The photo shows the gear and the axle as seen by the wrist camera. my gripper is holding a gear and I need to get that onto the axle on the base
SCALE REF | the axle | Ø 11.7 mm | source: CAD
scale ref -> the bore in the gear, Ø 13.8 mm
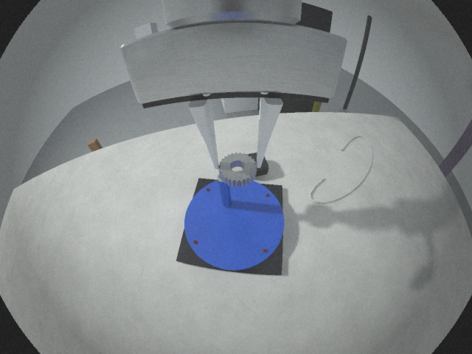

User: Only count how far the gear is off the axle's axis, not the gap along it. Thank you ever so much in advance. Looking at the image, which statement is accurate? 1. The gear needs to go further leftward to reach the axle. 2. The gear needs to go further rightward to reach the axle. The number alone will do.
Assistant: 1
